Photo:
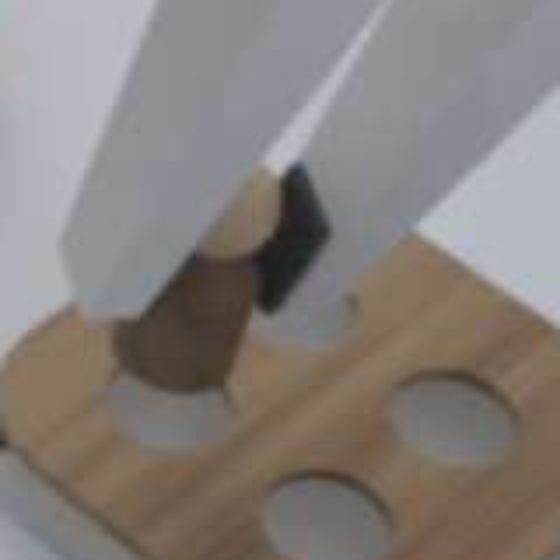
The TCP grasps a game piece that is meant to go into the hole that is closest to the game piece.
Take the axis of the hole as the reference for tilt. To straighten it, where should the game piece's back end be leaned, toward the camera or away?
It should be leaned toward the camera.
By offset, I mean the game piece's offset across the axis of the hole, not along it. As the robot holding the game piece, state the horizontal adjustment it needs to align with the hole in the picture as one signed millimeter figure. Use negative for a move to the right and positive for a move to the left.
-0.8 mm
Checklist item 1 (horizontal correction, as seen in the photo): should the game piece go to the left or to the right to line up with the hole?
Right
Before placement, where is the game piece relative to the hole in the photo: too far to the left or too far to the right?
It's too far to the left.
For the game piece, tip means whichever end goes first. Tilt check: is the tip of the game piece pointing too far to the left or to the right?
left
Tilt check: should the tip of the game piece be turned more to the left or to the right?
right
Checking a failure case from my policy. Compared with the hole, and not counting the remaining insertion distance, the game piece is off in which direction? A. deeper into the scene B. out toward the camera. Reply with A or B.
B
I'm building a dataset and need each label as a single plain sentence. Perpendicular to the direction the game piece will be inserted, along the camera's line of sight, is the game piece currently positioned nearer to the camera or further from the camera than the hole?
It is positioned nearer to the camera.
